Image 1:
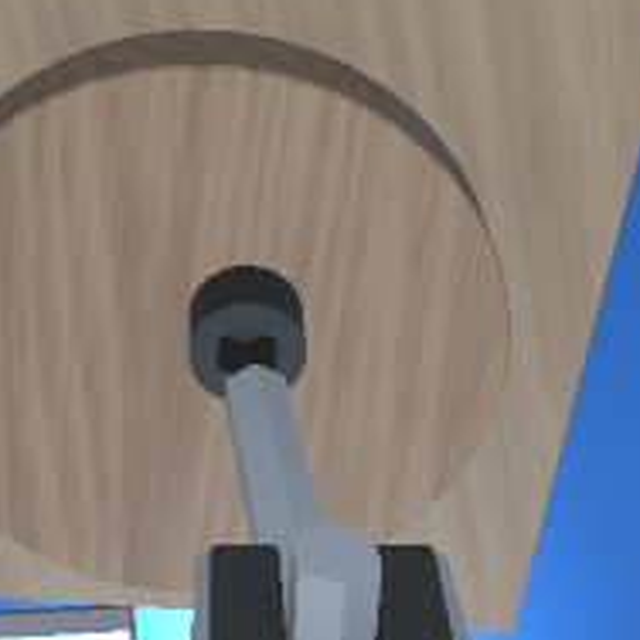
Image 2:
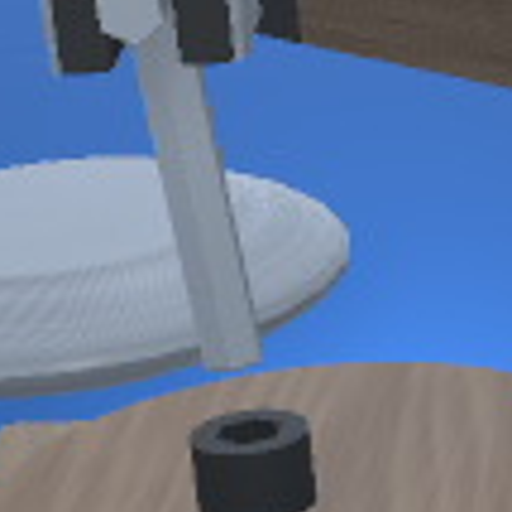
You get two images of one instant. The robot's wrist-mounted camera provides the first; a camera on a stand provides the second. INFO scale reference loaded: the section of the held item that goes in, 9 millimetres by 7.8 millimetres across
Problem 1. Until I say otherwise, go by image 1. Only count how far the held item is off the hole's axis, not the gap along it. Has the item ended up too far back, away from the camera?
No
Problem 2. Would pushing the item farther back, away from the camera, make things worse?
No
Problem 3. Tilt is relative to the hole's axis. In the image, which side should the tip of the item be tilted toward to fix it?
Right
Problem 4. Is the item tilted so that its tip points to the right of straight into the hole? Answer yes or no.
no
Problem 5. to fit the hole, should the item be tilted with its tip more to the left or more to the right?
right
